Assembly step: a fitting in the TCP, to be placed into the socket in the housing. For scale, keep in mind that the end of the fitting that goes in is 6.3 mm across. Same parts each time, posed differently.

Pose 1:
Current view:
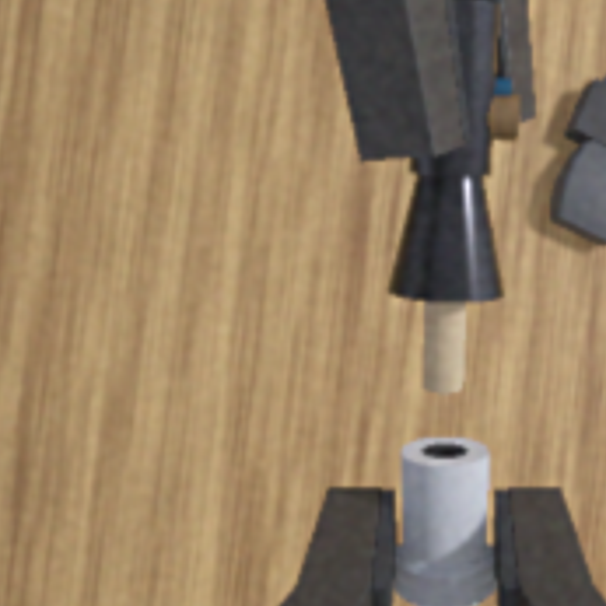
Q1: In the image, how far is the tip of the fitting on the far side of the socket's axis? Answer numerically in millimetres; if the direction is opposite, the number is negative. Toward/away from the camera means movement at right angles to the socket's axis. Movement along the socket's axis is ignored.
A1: 1
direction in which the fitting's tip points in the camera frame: [-0.04, 0.96, 0.26]

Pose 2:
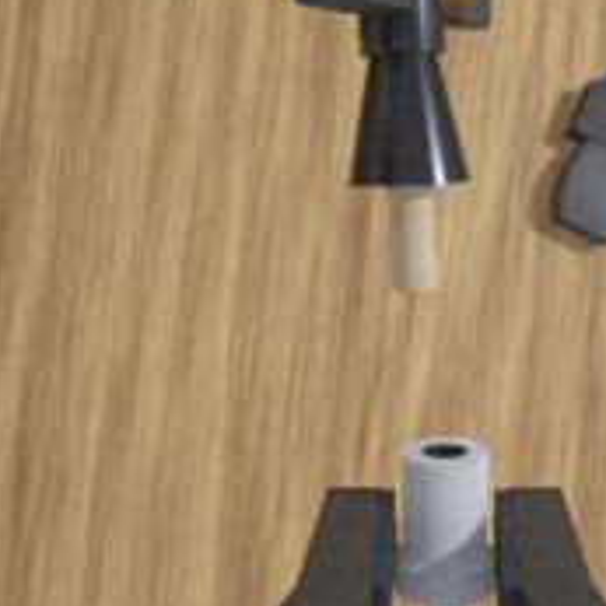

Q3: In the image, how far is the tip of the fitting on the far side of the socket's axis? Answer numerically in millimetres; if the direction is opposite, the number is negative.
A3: -2
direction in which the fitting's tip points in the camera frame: [0.04, 0.97, 0.23]

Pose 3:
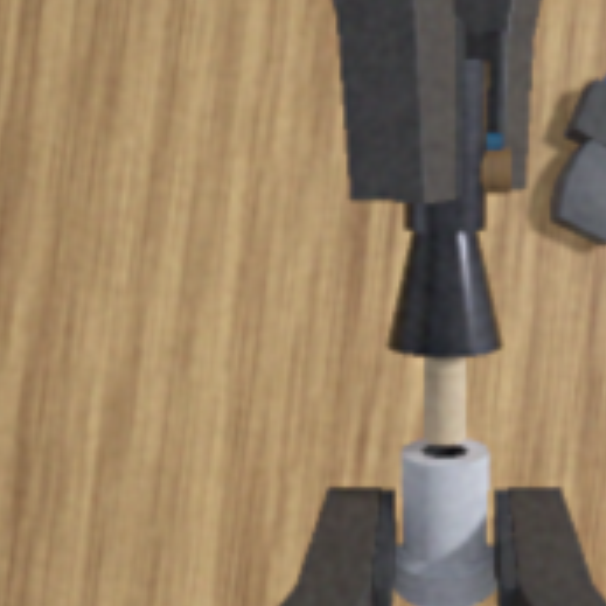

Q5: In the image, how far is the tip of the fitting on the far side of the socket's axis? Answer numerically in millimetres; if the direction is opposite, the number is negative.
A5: 0
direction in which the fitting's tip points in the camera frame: [0.00, 0.97, 0.26]

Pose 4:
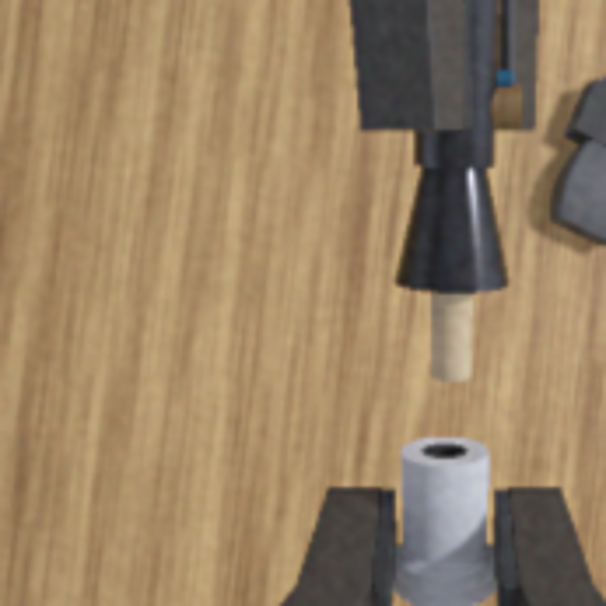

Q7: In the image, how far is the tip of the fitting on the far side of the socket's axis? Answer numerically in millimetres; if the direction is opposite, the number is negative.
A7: 4
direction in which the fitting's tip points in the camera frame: [-0.02, 0.96, 0.29]

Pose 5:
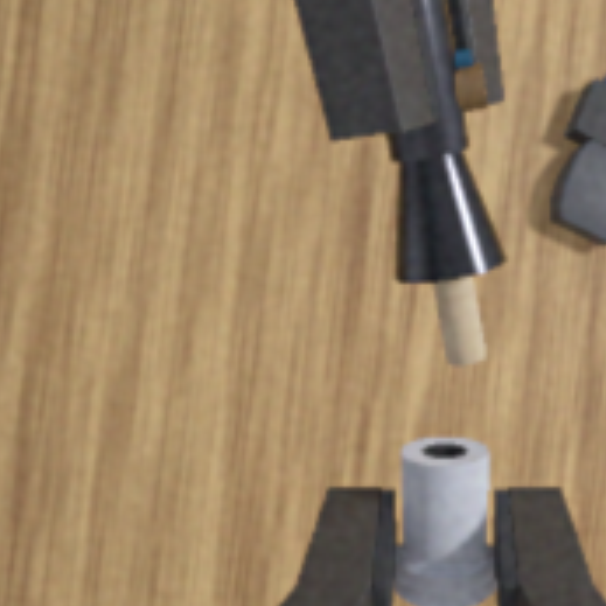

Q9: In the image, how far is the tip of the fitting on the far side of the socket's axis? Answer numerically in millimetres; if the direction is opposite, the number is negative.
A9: 6
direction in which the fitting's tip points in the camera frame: [0.17, 0.93, 0.32]

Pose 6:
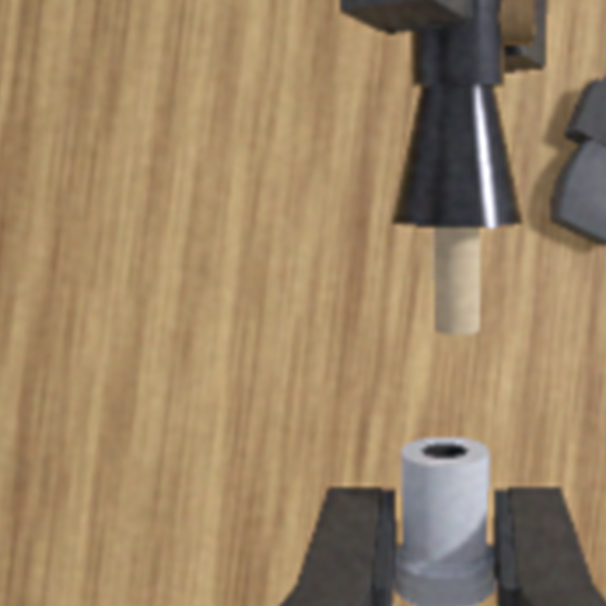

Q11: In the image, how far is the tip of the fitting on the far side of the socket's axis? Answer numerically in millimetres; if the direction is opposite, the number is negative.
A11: -10
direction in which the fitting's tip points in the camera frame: [0.00, 0.97, 0.26]

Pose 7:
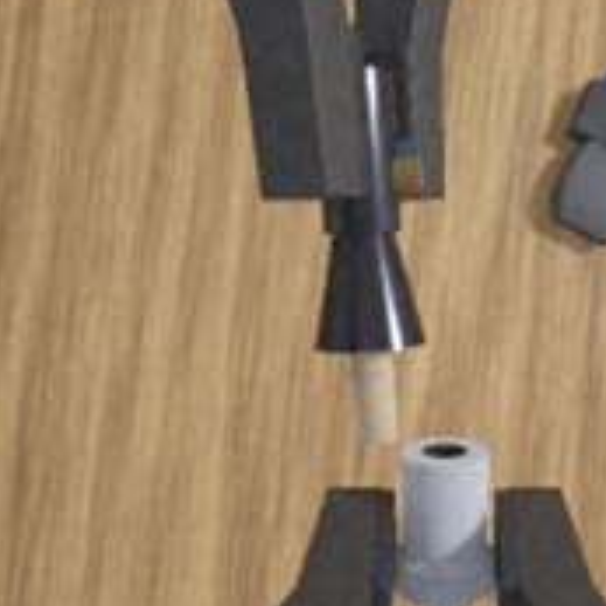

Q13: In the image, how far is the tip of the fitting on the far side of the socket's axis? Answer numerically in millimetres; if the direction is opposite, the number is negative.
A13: 2
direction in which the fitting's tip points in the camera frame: [0.06, 0.99, 0.14]

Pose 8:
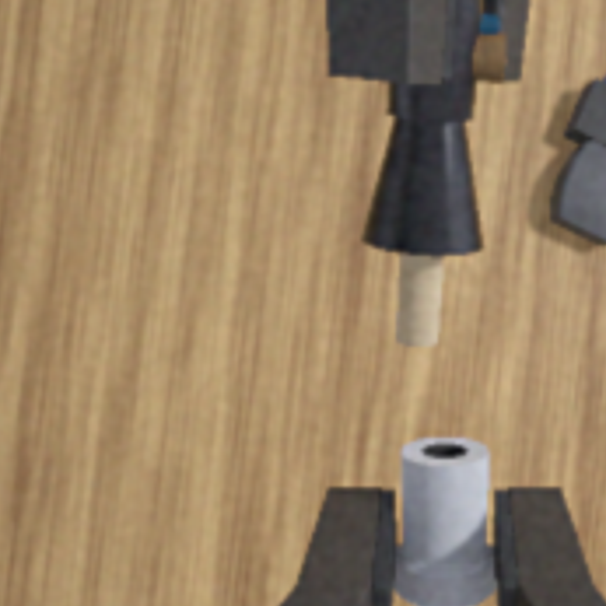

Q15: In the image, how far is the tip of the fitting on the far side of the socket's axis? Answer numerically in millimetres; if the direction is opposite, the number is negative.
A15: -2
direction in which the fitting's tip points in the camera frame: [-0.07, 0.93, 0.35]
